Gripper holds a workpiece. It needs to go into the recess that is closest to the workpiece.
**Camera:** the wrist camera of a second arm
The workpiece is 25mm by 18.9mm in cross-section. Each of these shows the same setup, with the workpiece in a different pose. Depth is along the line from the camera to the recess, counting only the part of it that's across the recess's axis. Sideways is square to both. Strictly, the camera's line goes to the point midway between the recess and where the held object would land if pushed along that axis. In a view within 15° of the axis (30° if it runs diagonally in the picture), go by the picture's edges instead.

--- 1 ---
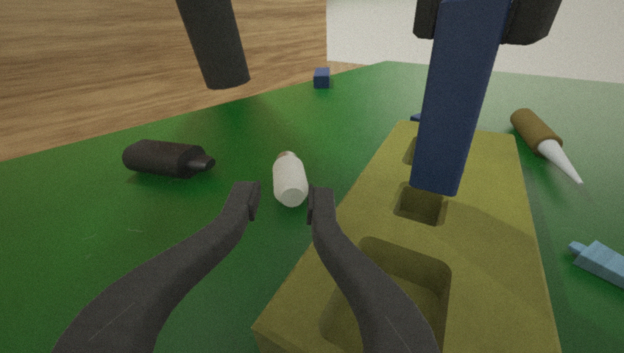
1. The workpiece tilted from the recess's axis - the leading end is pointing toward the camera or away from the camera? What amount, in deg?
Toward, 4°
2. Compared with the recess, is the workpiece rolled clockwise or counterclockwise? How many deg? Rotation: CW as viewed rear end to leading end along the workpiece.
Clockwise, 4°
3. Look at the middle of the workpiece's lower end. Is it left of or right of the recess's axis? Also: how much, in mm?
Right, 4.5 mm
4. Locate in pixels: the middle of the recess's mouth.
[419, 201]
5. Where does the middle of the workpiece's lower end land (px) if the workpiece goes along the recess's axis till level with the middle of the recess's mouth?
[429, 202]

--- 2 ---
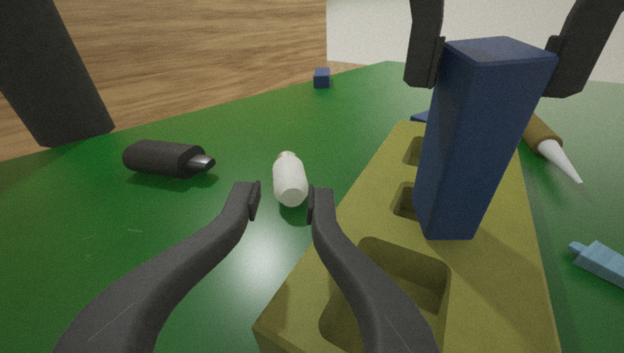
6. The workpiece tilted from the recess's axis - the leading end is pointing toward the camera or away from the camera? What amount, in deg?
Away, 6°
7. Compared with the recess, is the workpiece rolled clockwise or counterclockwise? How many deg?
Counterclockwise, 25°
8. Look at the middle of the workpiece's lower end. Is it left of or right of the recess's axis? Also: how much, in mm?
Right, 9.5 mm
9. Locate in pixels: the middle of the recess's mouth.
[419, 201]
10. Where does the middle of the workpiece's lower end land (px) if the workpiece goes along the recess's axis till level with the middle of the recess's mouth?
[437, 222]
